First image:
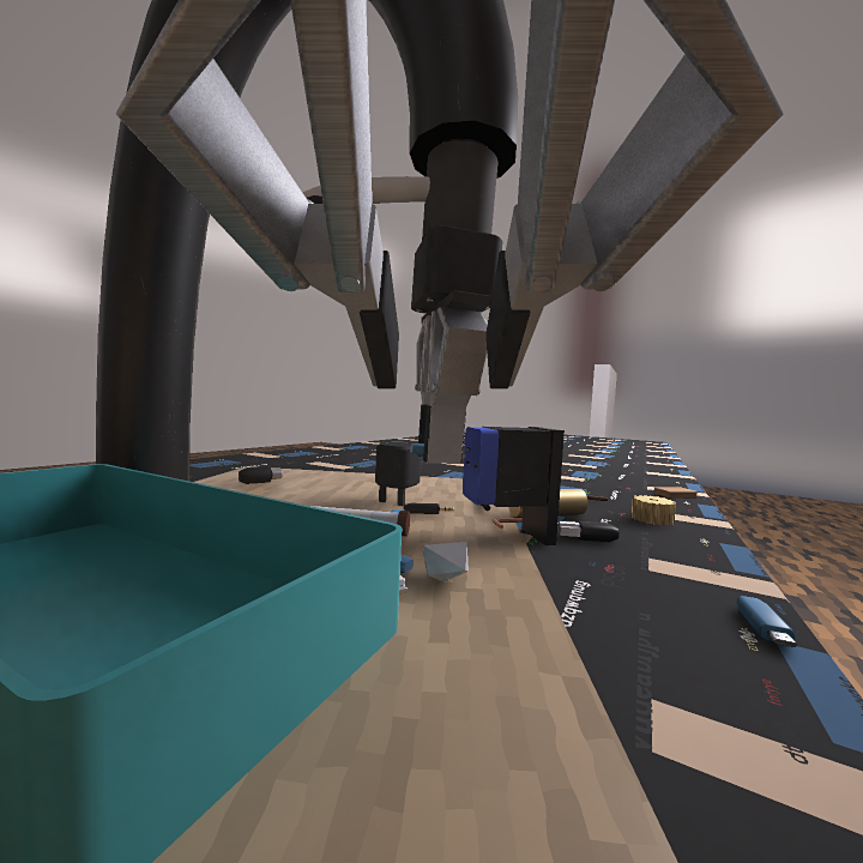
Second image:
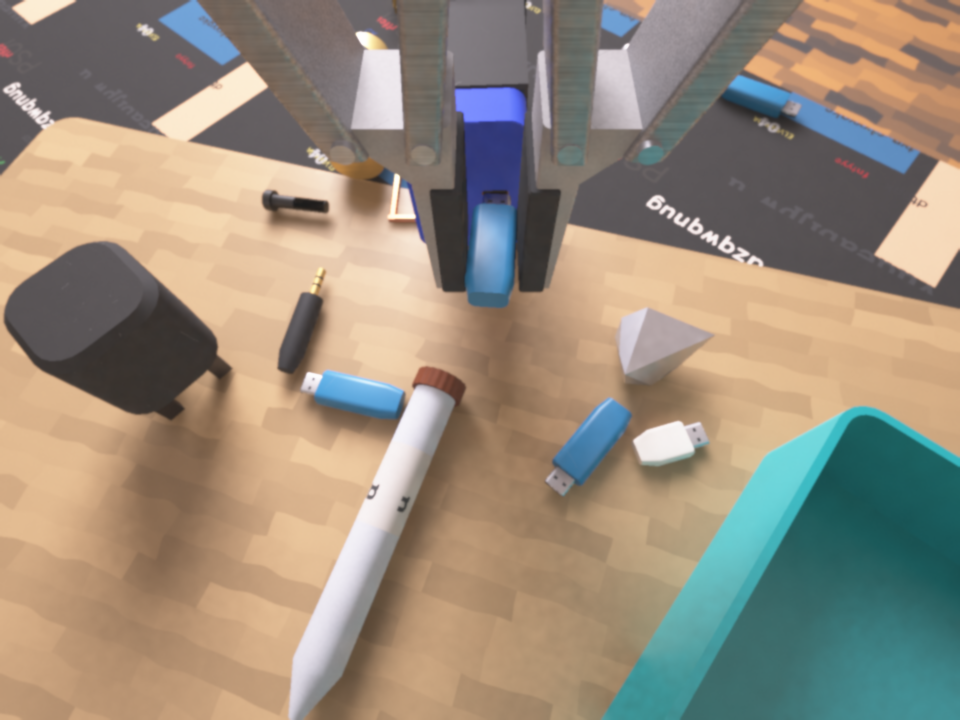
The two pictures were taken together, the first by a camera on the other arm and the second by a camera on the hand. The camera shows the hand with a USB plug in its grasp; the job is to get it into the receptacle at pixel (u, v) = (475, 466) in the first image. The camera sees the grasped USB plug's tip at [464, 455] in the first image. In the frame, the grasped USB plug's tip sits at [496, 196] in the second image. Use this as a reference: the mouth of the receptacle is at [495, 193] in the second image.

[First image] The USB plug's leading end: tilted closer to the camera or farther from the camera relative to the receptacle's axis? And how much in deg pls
Closer, 3 degrees
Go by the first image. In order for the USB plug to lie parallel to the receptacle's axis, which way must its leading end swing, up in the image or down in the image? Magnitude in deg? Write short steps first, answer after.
Leading end at [464, 455]
30 mm back along its center line: [423, 449]
If it were straight, that would be at [423, 455]
The difference has a component of 5.3 px up in the image
At about 1.44 px/mm, that's 5.3 / 1.44 = 3.7 mm
Its back end leans asin(3.7 / 30) = 7° that way, so its leading end points down in the image
Answer: Up, 7 degrees
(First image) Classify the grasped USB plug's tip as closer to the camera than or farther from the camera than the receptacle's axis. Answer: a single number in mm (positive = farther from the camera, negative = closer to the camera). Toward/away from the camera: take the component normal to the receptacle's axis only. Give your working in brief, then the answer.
The first image: leading end at [464, 455], receptacle at [475, 466]
The second image: leading end at [496, 196], receptacle at [495, 193]
Let g be the gap along the axis, d the offset away from the first image's camera, and s the offset downward in the first image
s ≈ -7.7 mm
In the first image it looks 7.5 mm out along the axis: 0.94 g + 0.34 d = 7.5
In the second image it looks 0.5 mm across the axis (right is positive): -0.99 d + 0.16 s = 0.5
Solving: g = 8.6 mm, d = -1.7 mm
Answer: -1.7
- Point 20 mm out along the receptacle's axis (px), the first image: [448, 466]
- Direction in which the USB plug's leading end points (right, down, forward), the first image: [0.97, 0.15, 0.18]
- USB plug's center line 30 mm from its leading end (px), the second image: [490, 275]
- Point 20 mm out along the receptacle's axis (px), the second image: [495, 245]
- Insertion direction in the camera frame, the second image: [0.00, -0.90, 0.43]
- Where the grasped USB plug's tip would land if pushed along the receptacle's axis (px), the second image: [496, 174]
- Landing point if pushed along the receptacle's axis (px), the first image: [476, 455]
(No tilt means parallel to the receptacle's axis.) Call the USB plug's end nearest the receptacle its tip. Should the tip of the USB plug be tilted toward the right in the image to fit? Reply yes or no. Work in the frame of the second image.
no
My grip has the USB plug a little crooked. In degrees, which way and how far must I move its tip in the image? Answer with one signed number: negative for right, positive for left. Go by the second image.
4°
